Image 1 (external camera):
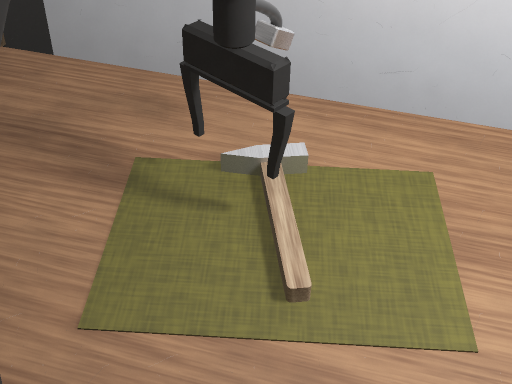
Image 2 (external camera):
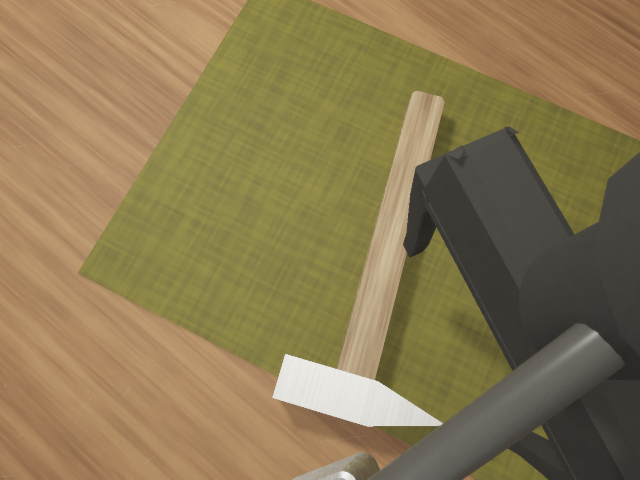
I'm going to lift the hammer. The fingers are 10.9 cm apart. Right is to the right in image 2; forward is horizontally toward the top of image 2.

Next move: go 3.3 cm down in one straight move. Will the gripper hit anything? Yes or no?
No
